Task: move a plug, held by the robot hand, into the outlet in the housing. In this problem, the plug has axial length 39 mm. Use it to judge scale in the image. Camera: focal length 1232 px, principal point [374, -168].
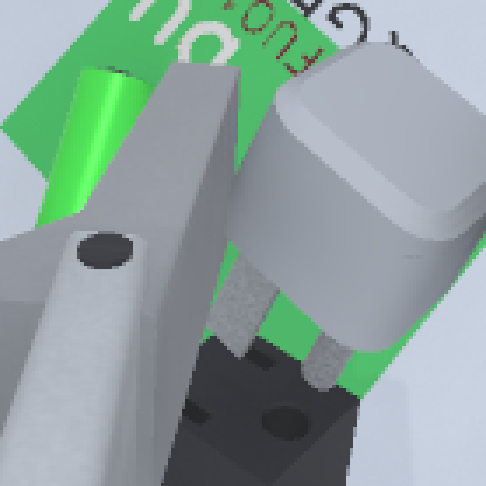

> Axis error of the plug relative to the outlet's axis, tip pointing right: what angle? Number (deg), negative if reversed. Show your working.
Tip at [283, 342]
30 mm back along its center line: [376, 177]
If it were straight, that would be at [315, 135]
The difference has a component of 65.0 px right
At about 8.41 px/mm, that's 65.0 / 8.41 = 7.7 mm
Its tail end leans asin(7.7 / 30) = 15° that way, so its tip points left
Answer: -15
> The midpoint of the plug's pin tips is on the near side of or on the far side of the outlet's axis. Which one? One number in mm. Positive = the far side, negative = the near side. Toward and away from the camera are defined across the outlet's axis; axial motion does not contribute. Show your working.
Tip at [283, 342], outlet at [249, 395]
Gap along the axis ≈ 4.0 mm
Pushed straight in, it lands at [279, 368]
Its miss has a component of 31.5 px to the far side
Scale that way ≈ 5.69 px/mm
Offset = 31.5 / 5.69 = 5.5 mm
Answer: 5.5
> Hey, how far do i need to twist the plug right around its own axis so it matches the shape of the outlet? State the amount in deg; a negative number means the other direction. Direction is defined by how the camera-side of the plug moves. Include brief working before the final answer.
Across its tip, its midline runs from [238, 298] to [331, 388]
Matched to the outlet, that would run from [239, 297] to [330, 389]
So it's rolled about 1° right
Answer: -1
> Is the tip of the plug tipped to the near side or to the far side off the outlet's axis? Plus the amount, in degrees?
10° to the far side
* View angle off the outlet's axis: 49°
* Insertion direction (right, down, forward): [-0.15, 0.95, 0.28]
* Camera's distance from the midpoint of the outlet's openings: 16.9 cm
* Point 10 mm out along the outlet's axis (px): [259, 328]
